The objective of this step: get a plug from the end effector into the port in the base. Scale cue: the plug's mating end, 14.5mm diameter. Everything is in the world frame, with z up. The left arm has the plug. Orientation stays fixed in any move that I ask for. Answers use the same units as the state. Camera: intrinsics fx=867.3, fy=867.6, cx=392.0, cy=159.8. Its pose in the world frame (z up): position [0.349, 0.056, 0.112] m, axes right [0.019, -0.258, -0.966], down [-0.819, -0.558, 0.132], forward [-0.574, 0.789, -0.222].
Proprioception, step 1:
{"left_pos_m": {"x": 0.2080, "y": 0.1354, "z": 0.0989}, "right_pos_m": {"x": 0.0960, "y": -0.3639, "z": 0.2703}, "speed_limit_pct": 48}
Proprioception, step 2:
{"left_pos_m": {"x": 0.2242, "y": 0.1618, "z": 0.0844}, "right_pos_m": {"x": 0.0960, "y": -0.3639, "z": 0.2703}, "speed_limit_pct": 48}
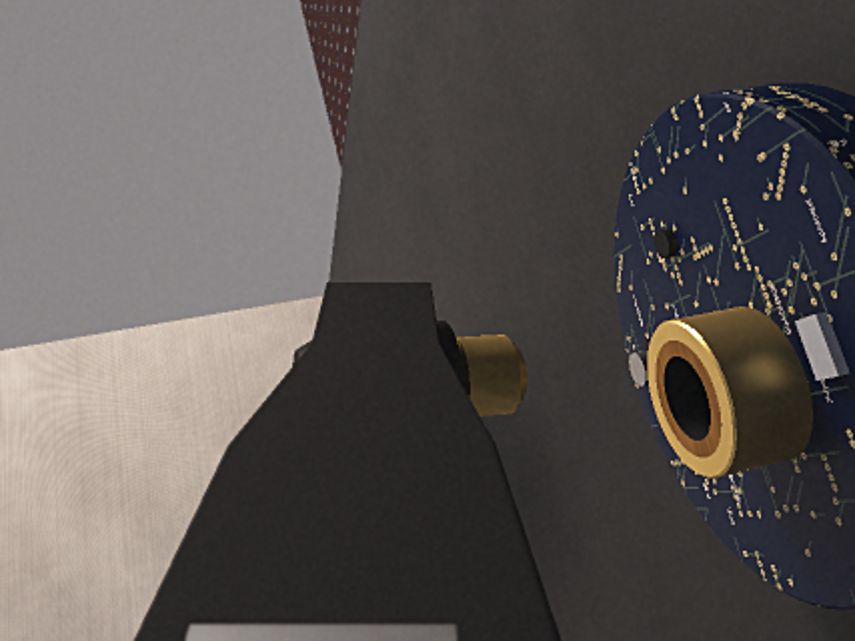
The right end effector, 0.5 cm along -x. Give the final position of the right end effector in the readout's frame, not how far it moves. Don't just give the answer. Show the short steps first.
Now at {"x": 0.0960, "y": -0.3639, "z": 0.2703}
Move by {"x": -0.0050, "y": 0.0000, "z": 0.0000}
x: 0.0960 - 0.0050 = 0.0910
y: -0.3639 + 0.0000 = -0.3639
z: 0.2703 + 0.0000 = 0.2703
Answer: {"x": 0.0910, "y": -0.3639, "z": 0.2703}
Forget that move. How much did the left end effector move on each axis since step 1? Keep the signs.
{"x": 0.0162, "y": 0.0264, "z": -0.0145}
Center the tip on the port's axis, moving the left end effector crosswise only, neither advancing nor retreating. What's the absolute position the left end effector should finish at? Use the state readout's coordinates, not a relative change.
{"x": 0.2269, "y": 0.1468, "z": 0.0844}
